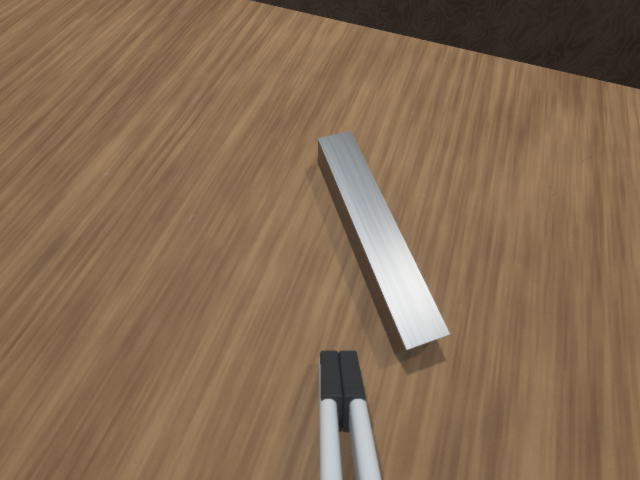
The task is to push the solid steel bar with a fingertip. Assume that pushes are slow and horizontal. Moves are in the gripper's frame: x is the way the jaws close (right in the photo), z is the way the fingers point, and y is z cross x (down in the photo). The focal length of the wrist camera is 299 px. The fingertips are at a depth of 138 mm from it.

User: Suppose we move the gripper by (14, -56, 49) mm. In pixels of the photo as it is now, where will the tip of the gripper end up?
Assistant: (358, 223)

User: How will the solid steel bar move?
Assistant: It slides along with almost no turn.
